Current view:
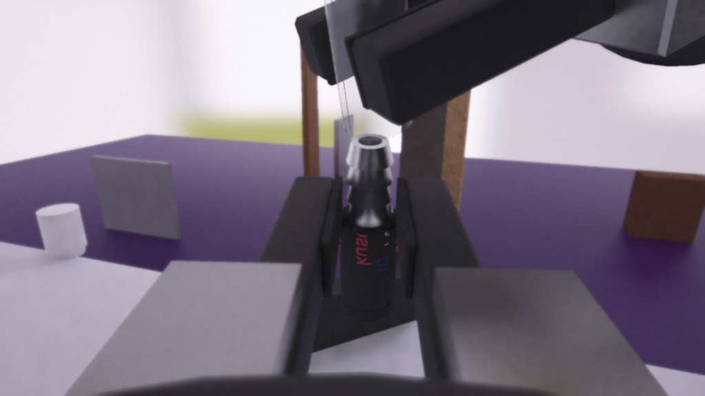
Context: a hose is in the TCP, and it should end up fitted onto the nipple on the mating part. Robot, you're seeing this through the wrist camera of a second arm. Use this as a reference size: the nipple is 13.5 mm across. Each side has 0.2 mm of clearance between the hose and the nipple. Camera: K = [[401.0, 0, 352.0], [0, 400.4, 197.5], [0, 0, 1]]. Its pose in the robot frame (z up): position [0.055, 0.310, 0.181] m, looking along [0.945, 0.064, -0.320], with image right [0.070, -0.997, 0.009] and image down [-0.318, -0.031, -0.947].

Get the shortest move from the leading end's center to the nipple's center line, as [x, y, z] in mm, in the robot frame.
[8.6, 1.9, 2.0]
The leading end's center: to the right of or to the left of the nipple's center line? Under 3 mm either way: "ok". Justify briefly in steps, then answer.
Leading end at (377, 123), nipple at (370, 140)
Gap along the axis ≈ 8.6 mm
Pushed straight on, it lands at (376, 154)
Its miss has a component of 6.7 px right
Scale that way ≈ 3.74 px/mm
Offset = 6.7 / 3.74 = 1.8 mm
Final answer: ok
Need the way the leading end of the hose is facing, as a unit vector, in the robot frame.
[0.35, -0.11, -0.93]
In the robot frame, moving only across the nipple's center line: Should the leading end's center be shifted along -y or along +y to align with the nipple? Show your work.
Move right ≈ -1.8 mm, along [0.02, -1.00, 0.00]
Move to the far side ≈ 8.8 mm, along [0.97, 0.02, 0.22]
y: -1.8 × -1.0 + 8.8 × 0.02 = 2.0 mm
Final answer: +y
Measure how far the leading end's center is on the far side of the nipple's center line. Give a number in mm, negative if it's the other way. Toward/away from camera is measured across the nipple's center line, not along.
-8.8
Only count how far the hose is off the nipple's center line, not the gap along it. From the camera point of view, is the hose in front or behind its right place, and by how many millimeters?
In front, 8.8 mm
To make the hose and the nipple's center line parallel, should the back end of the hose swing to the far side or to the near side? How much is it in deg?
far side, 7°
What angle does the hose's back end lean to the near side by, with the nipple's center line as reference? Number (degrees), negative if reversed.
7
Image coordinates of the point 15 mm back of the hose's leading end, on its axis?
(371, 63)
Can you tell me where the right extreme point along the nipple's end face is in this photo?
(389, 141)
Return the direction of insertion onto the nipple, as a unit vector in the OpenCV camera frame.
[0.01, 0.85, 0.52]
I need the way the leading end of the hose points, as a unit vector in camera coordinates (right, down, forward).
[0.12, 0.77, 0.62]
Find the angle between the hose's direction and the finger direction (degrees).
82°
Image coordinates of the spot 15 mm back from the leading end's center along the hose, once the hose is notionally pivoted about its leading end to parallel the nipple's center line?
(379, 60)
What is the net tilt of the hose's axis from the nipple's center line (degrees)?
10°
